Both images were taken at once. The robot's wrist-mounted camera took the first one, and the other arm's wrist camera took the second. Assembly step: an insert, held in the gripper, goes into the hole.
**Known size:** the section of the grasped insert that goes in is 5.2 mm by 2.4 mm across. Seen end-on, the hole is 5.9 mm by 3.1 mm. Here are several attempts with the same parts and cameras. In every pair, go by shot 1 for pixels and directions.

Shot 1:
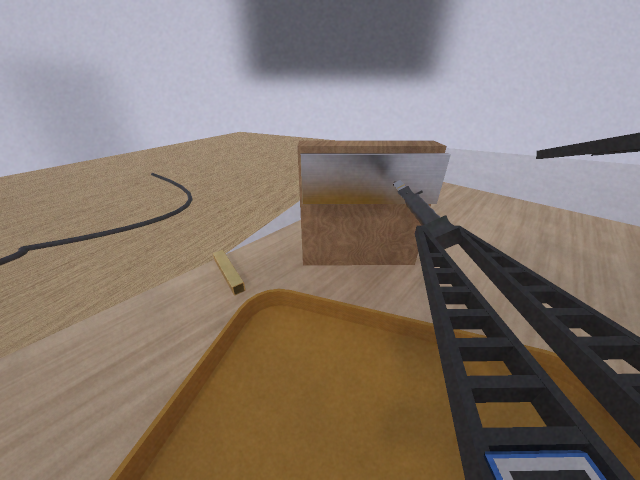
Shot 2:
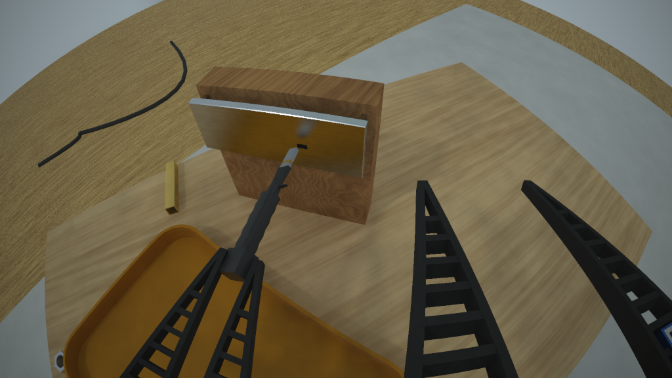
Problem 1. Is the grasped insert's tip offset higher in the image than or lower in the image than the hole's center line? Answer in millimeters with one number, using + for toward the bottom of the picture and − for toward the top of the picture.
-2.6

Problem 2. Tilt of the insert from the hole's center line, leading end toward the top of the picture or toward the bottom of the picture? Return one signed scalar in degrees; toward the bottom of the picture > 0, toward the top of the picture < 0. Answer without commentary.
0

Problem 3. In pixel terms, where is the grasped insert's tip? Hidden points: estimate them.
[397, 182]

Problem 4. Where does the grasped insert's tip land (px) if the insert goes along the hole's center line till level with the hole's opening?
[394, 180]

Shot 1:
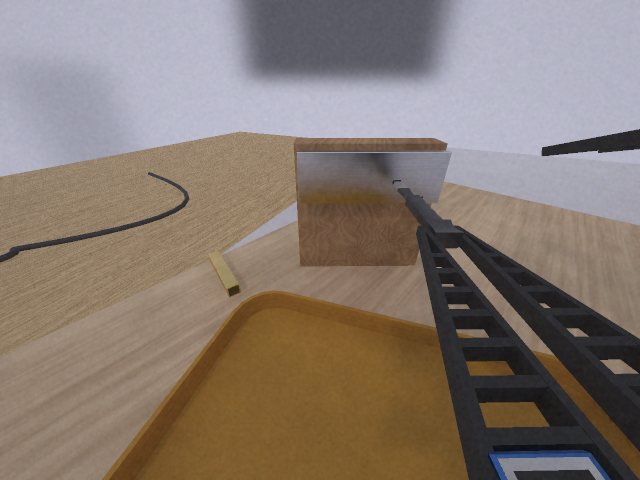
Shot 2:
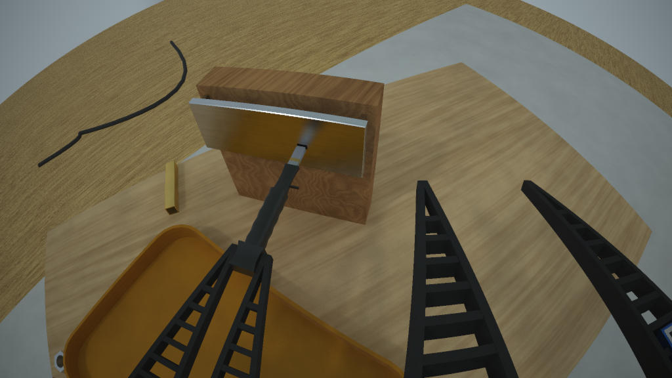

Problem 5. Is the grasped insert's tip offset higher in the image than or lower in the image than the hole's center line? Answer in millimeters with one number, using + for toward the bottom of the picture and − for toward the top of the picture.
0.0

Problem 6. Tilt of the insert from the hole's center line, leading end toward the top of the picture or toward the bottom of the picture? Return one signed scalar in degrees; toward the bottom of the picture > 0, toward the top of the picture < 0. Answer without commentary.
0

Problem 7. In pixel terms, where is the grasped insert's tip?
[397, 182]

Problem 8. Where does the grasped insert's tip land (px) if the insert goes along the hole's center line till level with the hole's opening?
[396, 182]

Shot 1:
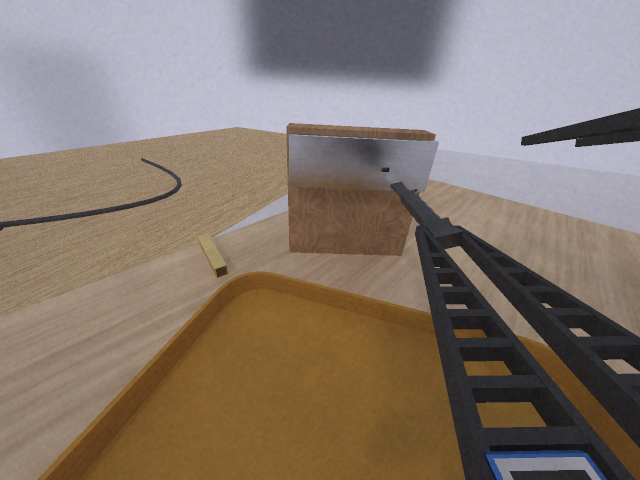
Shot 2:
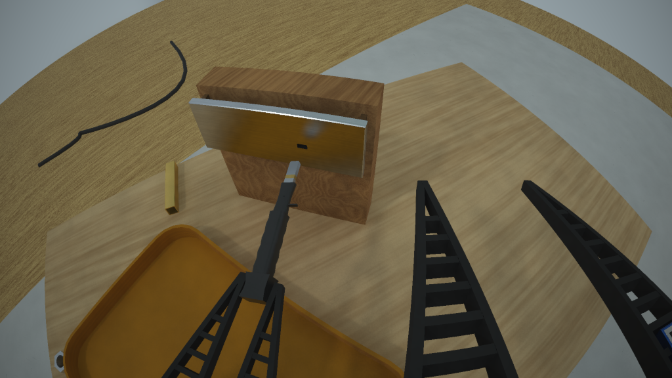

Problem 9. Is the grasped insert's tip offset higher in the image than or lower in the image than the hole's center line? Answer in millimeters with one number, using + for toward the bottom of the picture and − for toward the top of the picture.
+1.4

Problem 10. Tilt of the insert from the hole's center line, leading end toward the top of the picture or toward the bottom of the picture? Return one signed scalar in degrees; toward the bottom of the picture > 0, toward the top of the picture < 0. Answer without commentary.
-4

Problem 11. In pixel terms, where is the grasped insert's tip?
[388, 176]

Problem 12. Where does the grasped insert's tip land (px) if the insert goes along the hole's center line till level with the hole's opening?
[385, 171]

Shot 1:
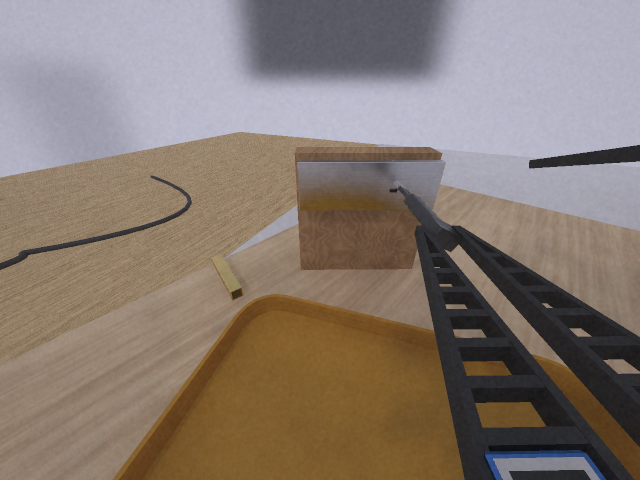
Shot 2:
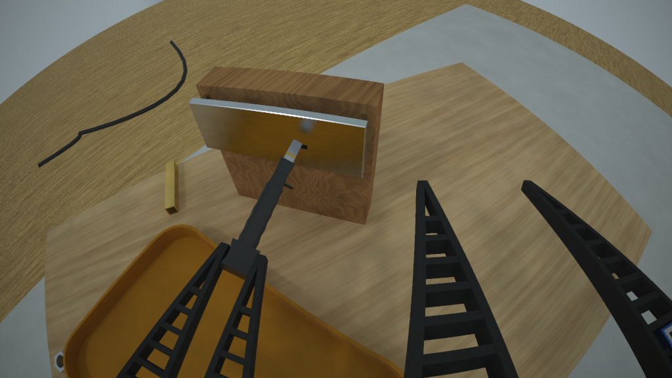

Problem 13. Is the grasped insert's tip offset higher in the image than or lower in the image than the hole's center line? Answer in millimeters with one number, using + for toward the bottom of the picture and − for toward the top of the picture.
-7.5

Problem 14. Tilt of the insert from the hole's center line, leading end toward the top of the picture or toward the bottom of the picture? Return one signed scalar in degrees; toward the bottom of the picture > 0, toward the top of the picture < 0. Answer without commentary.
0

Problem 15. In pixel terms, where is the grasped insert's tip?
[397, 182]

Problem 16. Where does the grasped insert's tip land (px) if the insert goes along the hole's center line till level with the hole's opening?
[395, 180]
